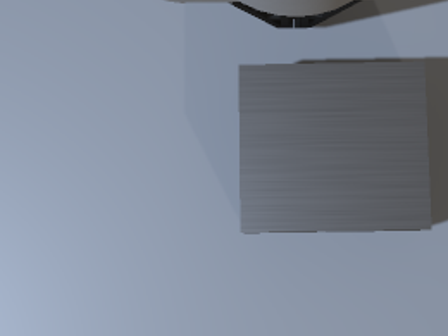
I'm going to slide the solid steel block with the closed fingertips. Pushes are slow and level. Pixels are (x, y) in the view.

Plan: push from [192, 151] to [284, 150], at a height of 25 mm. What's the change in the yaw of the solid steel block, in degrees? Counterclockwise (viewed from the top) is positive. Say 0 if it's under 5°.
0
